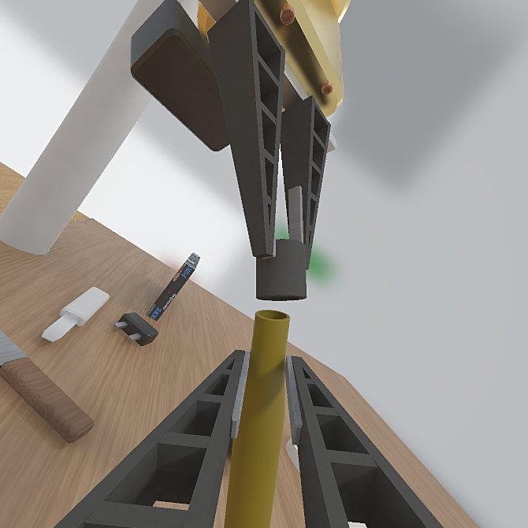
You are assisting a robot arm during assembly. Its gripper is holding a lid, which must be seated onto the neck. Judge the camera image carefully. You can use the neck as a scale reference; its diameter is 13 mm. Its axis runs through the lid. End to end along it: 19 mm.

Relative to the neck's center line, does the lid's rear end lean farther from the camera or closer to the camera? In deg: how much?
19 deg farther
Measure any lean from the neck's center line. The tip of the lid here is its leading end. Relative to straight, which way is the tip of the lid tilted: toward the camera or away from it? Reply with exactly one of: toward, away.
toward
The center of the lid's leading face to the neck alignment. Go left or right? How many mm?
2.3 mm left
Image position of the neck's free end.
(272, 314)
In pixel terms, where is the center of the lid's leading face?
(281, 298)
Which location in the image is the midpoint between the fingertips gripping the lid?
(283, 263)
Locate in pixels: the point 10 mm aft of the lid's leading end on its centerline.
(280, 271)
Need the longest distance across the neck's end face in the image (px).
35
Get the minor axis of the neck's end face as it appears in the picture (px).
10
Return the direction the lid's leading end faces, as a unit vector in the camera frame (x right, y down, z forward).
[0.00, 0.99, -0.17]
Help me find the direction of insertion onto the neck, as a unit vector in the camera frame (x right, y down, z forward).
[-0.11, 0.98, 0.16]
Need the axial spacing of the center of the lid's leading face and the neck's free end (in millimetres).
6.3
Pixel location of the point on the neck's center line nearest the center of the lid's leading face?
(274, 297)
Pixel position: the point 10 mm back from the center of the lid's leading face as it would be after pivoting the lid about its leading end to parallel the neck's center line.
(284, 271)
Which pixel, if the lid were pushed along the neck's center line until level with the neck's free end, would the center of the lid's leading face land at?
(279, 315)
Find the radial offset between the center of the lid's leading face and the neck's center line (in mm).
2.3
